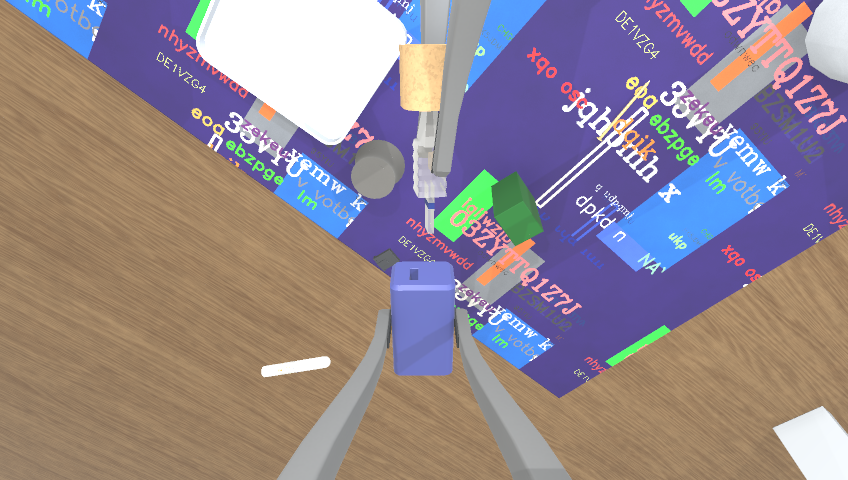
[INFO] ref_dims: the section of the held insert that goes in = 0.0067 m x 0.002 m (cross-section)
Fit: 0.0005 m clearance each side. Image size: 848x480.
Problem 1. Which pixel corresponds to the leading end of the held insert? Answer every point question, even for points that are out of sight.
(429, 230)
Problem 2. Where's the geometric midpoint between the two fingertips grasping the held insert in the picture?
(430, 165)
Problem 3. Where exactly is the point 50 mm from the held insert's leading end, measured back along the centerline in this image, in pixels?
(430, 75)
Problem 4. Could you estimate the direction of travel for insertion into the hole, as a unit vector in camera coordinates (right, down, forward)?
[0.00, 0.89, 0.46]
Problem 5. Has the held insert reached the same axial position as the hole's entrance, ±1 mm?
No
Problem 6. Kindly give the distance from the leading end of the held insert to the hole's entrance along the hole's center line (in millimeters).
16 mm
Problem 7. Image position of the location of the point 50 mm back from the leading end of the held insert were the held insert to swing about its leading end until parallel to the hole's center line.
(429, 76)
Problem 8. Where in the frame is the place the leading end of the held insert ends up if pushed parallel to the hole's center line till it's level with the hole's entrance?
(429, 269)
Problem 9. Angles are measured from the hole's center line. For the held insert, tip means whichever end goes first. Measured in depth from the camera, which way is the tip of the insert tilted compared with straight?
Toward the camera
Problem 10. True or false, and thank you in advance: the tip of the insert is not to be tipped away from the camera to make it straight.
False
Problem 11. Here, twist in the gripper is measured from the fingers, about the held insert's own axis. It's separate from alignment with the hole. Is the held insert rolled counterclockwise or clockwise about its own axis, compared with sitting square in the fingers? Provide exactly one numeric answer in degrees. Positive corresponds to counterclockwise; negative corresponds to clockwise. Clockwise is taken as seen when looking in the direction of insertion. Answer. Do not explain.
-5
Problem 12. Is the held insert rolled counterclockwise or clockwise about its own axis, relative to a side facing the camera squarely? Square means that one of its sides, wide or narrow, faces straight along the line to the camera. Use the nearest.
Counterclockwise
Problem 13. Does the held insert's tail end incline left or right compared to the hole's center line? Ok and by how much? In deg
0°
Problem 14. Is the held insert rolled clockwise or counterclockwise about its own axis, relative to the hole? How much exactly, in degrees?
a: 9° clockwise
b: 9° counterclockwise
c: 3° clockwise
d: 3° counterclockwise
b
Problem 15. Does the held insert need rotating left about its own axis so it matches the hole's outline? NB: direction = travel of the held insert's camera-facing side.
Yes
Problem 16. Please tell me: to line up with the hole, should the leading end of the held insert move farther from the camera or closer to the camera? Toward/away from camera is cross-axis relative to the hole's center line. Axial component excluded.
Closer
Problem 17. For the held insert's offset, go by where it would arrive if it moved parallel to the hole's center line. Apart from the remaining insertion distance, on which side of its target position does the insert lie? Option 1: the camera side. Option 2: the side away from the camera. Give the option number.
2
